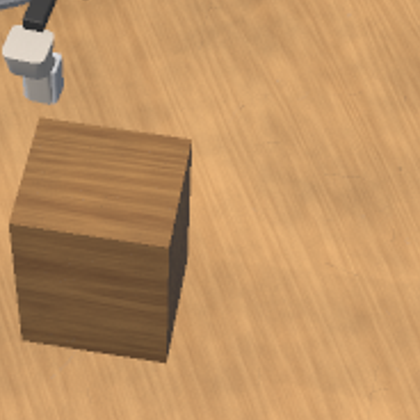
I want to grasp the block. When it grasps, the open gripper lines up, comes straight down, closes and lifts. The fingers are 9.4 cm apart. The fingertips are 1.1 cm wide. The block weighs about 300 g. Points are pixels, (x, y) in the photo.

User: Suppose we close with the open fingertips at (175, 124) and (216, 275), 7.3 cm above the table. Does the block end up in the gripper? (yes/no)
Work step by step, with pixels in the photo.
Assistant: Way in: clear.
The fingers overlap it by 3.0 cm from their tips.
They meet a corner or a slope.
That's too steep for friction to hold.
Answer: no
